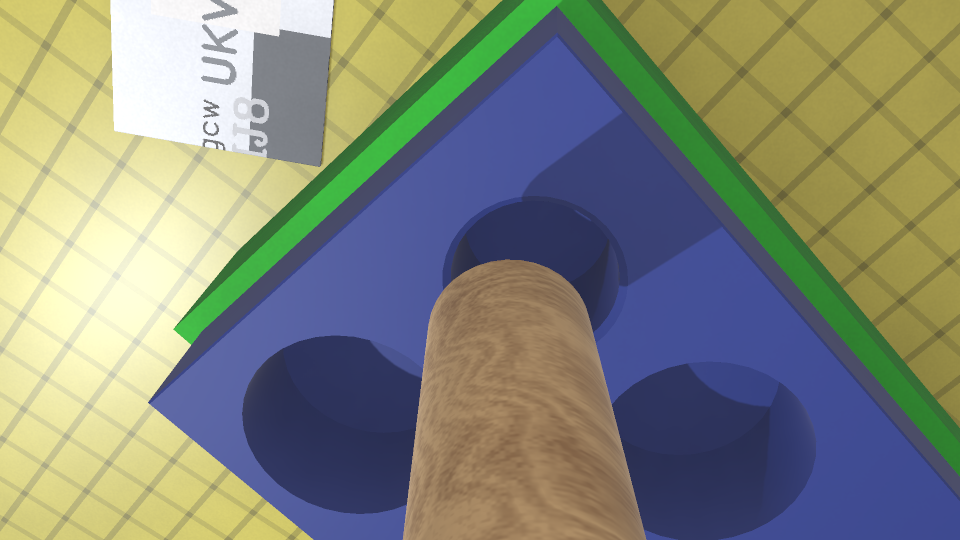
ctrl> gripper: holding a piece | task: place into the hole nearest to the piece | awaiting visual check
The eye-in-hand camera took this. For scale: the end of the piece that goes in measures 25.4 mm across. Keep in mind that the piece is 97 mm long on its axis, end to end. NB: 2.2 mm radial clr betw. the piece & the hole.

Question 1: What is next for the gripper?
Tilt the piece's rear end 4° left, pivoting on its tip. Shift the piece 3.7 mm right. Then guide it straight in.
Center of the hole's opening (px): [534, 283]
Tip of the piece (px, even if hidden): [508, 329]
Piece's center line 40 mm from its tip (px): [519, 490]
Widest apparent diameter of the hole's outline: 170 px
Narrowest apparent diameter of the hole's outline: 152 px
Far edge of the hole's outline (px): [528, 356]
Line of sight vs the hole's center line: 26°
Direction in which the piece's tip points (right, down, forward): [0.00, -0.40, 0.92]
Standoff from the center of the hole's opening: 16.9 mm
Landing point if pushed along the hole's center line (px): [513, 282]
